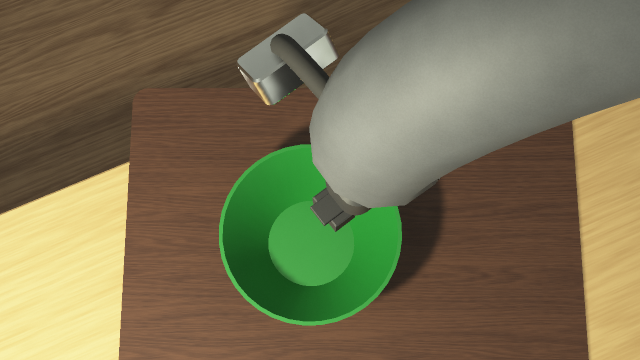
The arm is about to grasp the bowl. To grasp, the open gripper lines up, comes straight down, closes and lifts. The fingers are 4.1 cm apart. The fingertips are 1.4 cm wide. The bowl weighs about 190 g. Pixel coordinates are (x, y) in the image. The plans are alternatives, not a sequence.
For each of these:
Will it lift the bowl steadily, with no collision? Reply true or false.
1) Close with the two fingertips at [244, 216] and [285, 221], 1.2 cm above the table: false
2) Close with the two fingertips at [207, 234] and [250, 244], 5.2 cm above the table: false
